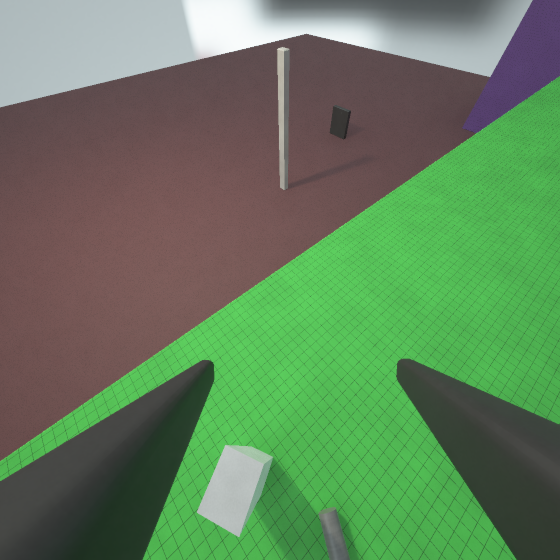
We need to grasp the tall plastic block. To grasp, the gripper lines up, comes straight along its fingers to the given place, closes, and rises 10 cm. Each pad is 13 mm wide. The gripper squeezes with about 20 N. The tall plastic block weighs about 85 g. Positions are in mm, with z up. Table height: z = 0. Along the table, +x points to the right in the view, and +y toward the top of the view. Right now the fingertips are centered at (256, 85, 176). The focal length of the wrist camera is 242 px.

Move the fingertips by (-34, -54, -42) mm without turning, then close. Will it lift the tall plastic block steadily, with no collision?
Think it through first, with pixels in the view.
Open fingertips: (151, 503) and (326, 503)
Their height above the table: 133 mm
Way in: clear.
The fingers overlap it by 2 mm from their tips.
They meet a corner or a slope.
That's too steep for friction to hold.
Answer: No

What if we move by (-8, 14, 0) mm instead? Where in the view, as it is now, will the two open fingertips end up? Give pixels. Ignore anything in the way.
(202, 343) and (373, 341)

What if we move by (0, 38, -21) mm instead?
(231, 317) and (367, 316)
